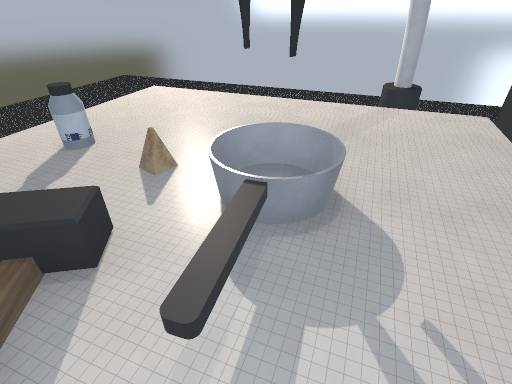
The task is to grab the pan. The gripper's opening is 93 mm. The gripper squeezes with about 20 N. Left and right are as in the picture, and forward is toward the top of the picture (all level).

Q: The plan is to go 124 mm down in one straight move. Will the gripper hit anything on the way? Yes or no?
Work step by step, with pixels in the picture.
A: Path of the gripper's tip: (267, 52) to (266, 142)
Height above the table: 138 mm to 14 mm
After 81 mm, a finger hits the pan at (289, 123).
Answer: Yes
